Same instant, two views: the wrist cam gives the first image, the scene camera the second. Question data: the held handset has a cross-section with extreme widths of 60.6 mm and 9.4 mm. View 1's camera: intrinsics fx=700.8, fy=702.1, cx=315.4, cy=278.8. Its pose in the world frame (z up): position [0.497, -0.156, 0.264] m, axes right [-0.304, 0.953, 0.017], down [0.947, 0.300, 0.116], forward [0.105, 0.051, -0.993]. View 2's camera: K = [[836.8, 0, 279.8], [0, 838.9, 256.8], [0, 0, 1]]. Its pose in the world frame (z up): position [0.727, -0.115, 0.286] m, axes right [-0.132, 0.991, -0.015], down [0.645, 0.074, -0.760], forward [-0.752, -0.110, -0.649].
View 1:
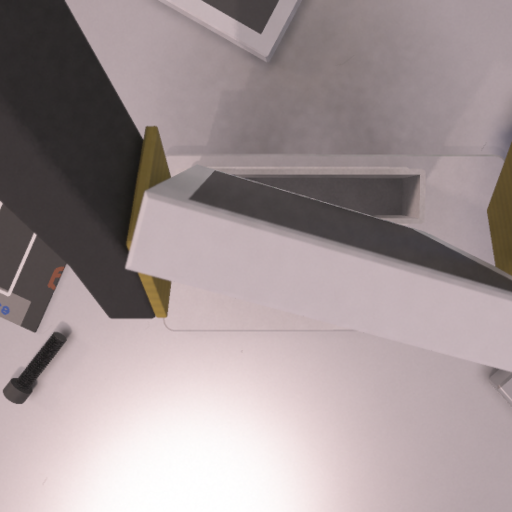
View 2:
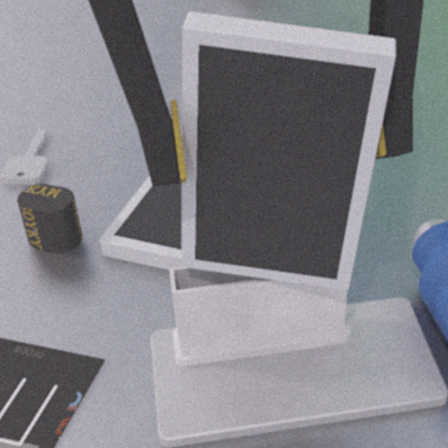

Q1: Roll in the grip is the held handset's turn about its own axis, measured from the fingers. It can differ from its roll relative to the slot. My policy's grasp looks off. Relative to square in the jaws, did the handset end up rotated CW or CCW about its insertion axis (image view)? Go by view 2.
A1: CW
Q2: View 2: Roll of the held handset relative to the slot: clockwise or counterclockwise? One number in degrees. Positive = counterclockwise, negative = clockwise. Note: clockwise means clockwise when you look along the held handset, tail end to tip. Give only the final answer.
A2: -16
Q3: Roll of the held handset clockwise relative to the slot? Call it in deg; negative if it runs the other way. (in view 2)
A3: 16
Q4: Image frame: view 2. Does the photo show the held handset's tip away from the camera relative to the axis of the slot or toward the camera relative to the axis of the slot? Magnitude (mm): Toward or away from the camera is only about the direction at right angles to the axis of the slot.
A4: Toward, 4.7 mm
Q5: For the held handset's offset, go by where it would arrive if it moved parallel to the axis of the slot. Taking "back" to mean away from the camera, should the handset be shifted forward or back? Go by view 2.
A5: back
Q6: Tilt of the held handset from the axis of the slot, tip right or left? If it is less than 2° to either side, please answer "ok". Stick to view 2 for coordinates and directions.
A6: Left
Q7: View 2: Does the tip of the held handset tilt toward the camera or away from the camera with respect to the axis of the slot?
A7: Away
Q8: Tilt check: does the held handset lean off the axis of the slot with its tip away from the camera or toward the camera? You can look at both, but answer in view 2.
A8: Away
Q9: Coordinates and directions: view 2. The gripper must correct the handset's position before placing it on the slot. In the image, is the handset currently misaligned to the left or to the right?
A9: To the right
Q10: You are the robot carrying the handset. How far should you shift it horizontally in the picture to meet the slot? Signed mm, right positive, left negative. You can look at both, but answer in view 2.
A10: -2.8 mm
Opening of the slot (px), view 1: [299, 196]
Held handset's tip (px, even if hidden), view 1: [308, 216]
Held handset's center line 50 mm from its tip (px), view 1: [332, 244]
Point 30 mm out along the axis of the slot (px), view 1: [299, 196]
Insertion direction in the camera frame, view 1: [-0.02, -0.12, 0.99]
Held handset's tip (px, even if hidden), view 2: [266, 270]
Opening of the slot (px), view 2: [258, 269]
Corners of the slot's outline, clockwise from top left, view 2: [173, 270], [337, 249], [344, 268], [175, 290]
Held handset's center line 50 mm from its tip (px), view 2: [277, 161]
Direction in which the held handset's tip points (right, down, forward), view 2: [-0.08, 0.72, 0.69]
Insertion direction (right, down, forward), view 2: [0.02, 0.76, 0.65]
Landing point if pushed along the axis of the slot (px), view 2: [266, 277]
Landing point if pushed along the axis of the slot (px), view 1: [308, 215]
